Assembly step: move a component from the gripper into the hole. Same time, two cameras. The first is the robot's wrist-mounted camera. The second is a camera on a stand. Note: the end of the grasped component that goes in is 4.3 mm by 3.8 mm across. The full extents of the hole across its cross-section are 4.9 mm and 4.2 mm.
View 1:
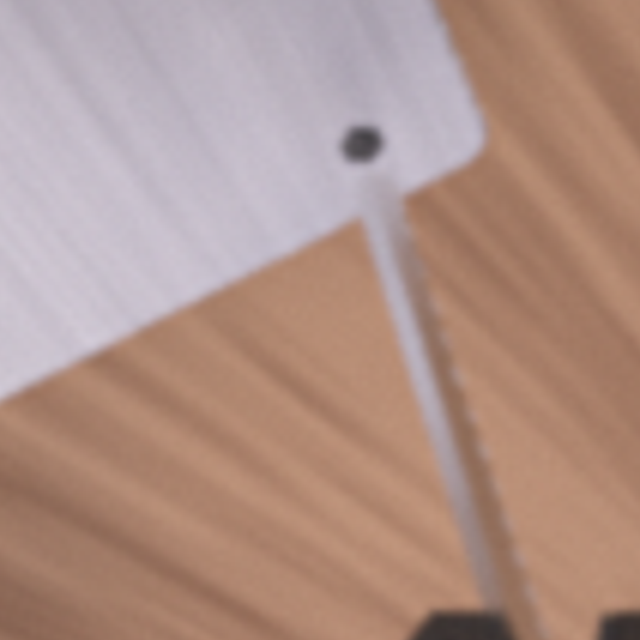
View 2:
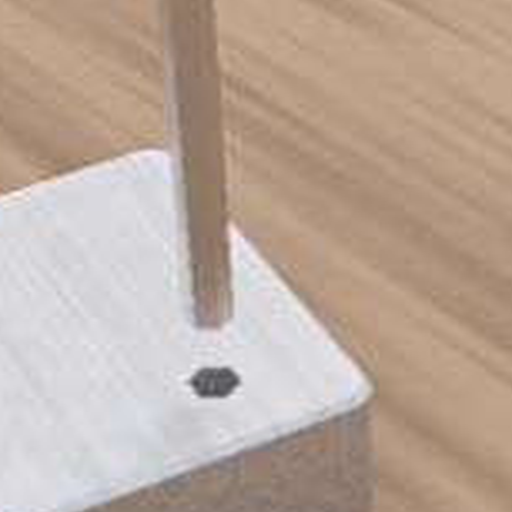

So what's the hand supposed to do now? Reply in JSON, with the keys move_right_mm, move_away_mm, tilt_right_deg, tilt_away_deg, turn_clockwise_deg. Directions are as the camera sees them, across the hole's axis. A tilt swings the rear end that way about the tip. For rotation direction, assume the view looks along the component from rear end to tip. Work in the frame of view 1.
{"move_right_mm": 0.1, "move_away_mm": 0.0, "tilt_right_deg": 0, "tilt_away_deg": 0, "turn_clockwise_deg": 0}
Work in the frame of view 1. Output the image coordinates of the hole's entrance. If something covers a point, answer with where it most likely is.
(361, 145)
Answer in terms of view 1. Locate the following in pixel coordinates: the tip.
(375, 188)
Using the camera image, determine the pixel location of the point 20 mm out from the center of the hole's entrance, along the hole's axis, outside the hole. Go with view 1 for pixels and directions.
(404, 275)
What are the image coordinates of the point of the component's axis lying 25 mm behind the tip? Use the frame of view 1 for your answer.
(432, 365)
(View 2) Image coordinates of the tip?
(209, 318)
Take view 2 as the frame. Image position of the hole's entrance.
(214, 381)
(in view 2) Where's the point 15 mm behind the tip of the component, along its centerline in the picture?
(198, 172)
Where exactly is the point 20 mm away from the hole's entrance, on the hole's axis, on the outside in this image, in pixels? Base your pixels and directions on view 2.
(201, 191)
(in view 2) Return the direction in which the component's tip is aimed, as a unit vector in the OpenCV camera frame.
[0.03, 0.77, 0.64]
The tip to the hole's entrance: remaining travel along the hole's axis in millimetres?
6.9 mm
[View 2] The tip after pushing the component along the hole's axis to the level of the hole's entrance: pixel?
(213, 381)
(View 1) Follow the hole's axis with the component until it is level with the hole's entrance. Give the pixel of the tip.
(360, 145)
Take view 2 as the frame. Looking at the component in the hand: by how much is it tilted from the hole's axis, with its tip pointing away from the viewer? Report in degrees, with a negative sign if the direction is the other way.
0.2
